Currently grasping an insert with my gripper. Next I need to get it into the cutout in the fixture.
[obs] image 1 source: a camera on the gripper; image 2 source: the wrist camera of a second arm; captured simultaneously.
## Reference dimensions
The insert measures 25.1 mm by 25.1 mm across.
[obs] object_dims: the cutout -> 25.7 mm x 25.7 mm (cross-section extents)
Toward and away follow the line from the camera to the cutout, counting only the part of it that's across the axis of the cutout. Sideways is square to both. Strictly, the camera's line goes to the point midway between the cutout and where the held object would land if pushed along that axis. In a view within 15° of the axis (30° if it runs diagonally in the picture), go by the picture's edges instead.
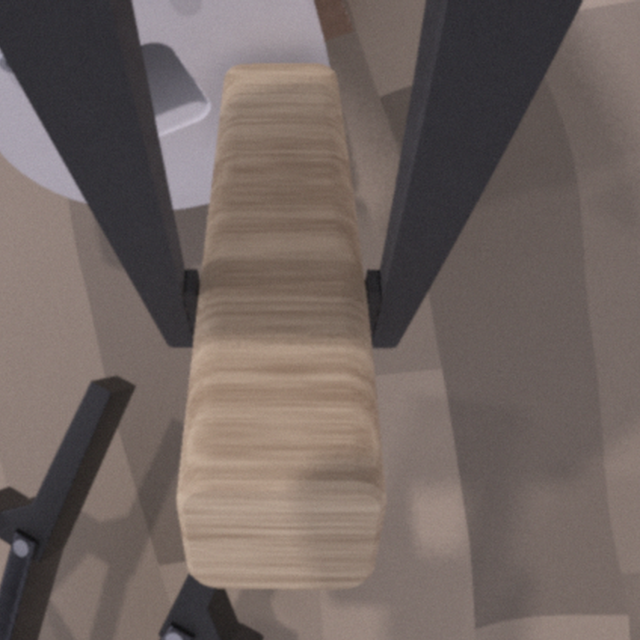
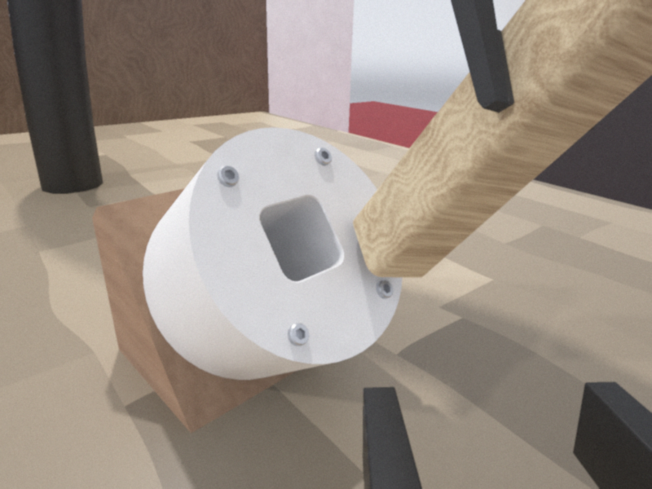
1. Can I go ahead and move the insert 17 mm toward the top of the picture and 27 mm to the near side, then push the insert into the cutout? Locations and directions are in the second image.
No. Tilt the insert's tail end 16° toward the bottom of the picture, pivoting on its tip. Turn it 22° counterclockwise, as seen from its tail end. Then make that move, and guide it straight in.
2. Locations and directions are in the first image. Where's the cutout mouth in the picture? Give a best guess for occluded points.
[140, 97]
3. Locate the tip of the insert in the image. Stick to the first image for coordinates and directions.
[281, 111]
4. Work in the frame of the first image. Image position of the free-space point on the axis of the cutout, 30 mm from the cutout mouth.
[141, 192]
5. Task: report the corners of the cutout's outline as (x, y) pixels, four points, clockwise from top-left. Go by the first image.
[62, 83], [163, 37], [215, 112], [120, 151]
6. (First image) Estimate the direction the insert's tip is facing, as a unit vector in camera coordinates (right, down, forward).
[0.05, -0.75, 0.66]
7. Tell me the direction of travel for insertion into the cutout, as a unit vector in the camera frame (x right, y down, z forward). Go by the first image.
[-0.07, -0.89, 0.45]
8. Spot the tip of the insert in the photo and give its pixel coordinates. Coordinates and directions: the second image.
[388, 248]
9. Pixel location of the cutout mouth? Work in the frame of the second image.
[303, 236]
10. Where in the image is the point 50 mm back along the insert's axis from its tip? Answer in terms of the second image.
[482, 148]
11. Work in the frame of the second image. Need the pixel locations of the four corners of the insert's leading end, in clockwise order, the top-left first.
[351, 219], [403, 223], [424, 276], [370, 276]
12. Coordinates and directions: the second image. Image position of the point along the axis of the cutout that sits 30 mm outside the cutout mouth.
[359, 200]
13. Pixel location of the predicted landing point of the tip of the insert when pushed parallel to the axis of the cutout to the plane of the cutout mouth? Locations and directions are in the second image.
[378, 252]
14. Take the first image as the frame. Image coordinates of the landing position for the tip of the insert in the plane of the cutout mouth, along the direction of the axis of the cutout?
[278, 95]
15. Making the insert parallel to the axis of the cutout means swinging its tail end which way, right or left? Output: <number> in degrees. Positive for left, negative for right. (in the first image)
-6
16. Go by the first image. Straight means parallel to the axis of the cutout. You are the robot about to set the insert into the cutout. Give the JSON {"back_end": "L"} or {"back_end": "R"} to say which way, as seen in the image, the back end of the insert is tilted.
{"back_end": "L"}
